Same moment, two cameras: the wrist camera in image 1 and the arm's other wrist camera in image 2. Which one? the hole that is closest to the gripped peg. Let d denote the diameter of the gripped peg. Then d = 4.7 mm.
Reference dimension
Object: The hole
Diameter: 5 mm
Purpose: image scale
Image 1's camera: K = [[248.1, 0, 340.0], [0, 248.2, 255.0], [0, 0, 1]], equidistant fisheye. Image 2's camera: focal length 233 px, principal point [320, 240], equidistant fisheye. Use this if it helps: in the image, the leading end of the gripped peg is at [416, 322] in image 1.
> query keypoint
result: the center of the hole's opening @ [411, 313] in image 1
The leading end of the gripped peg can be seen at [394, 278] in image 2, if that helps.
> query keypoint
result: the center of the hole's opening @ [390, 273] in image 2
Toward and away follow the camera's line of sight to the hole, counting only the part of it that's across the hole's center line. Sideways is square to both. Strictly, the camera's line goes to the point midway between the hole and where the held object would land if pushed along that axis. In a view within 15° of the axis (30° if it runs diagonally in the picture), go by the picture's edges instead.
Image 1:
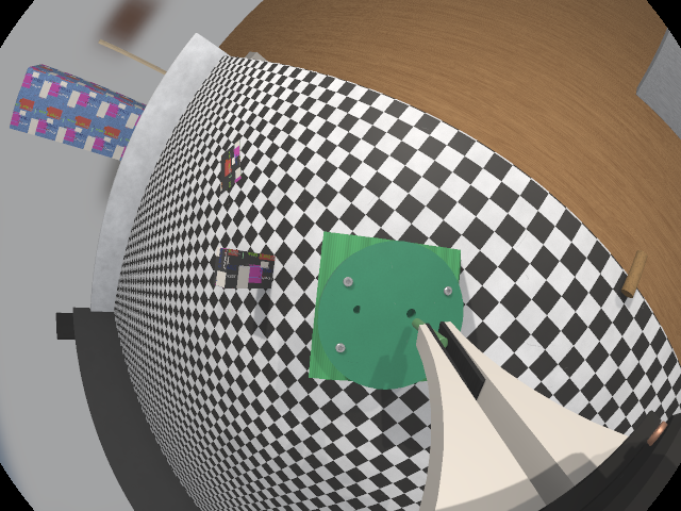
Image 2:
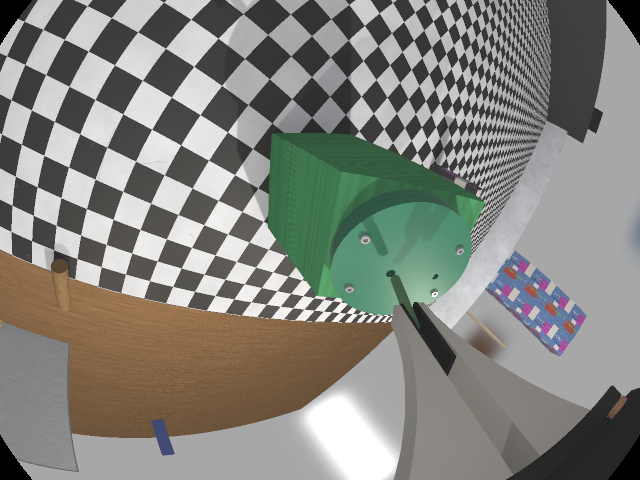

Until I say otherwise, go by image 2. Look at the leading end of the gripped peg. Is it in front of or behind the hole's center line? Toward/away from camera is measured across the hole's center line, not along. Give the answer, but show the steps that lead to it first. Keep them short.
Image 2: leading end at [394, 278], hole at [390, 273]
Image 1: leading end at [416, 322], hole at [411, 313]
Let g be the gap along the axis, d the offset away from image 2's camera, and s the offset to the right in image 2
s ≈ 1.2 mm
In image 2 it looks 2.7 mm out along the axis: 0.73 g + 0.68 d = 2.7
In image 1 it looks 4.2 mm out along the axis: 0.39 g - 0.73 d - 0.55 s = 4.2
Solving: g = 6.6 mm, d = -3.1 mm
So: in front

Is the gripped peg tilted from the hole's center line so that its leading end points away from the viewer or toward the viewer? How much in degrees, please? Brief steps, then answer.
Leading end at [394, 278]
10 mm back along its center line: [400, 293]
If it were straight, that would be at [399, 294]
The difference has a component of 0.4 px toward the viewer
At about 1.37 px/mm, that's 0.4 / 1.37 = 0.3 mm
Its rear end leans asin(0.3 / 10) = 2° that way, so its leading end points away from the viewer
So: 2° away
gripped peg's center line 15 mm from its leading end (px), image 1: [428, 332]
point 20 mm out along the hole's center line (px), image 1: [427, 321]
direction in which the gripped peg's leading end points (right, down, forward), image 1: [-0.03, 0.00, 1.00]
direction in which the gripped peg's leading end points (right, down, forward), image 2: [-0.04, -0.55, 0.84]
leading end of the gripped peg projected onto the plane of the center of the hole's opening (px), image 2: [391, 268]
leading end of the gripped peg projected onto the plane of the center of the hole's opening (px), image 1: [411, 320]

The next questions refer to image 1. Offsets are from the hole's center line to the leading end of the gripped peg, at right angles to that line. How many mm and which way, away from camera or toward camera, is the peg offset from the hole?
1.8 mm away from the camera.

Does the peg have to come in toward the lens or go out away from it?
in
